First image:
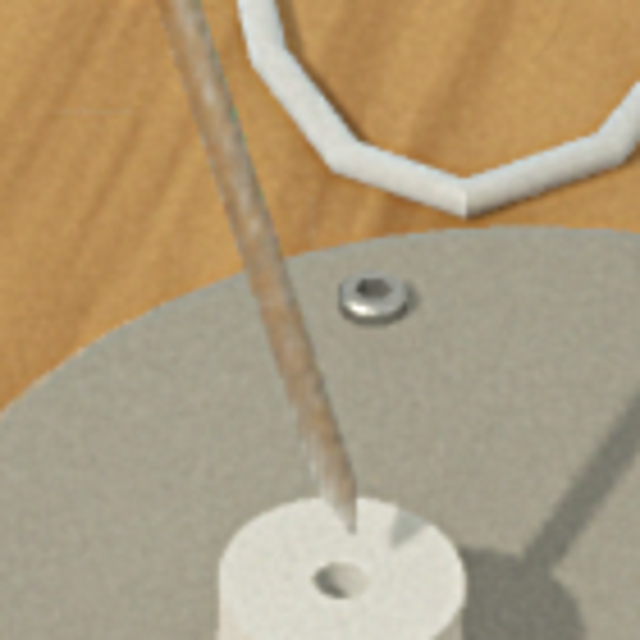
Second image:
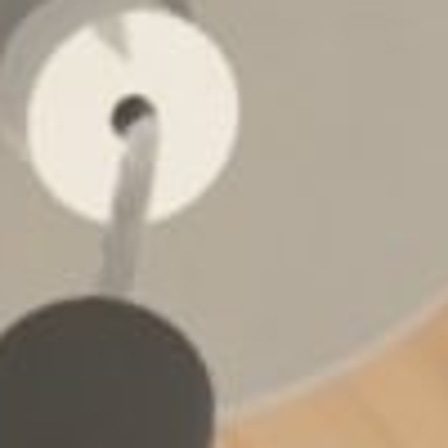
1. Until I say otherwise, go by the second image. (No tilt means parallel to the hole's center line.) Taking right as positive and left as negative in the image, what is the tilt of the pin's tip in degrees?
18.4°
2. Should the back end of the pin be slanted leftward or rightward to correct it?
It should be slanted rightward.
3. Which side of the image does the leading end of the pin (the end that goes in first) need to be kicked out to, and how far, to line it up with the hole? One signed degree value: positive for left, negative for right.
18.4°
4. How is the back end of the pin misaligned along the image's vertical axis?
Tilted down
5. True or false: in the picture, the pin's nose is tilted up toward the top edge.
True
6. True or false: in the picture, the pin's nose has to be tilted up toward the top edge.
False
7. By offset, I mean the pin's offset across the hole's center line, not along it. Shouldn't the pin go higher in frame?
No
